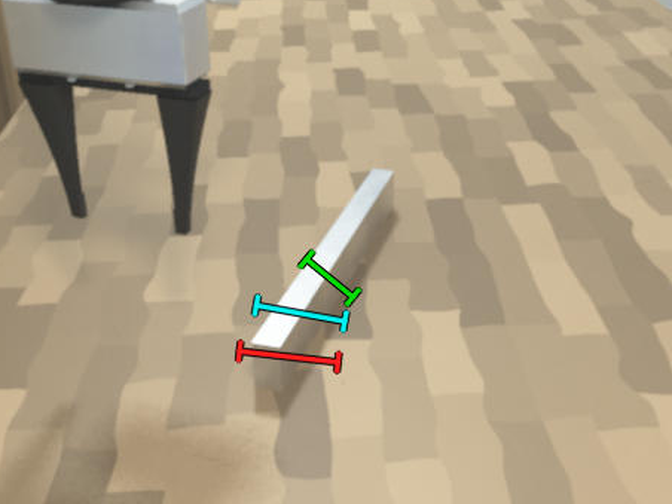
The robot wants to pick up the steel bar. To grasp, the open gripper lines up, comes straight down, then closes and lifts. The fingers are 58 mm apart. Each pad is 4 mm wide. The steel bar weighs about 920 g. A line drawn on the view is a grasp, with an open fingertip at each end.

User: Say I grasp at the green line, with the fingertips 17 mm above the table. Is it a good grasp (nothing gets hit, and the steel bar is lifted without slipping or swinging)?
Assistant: No.
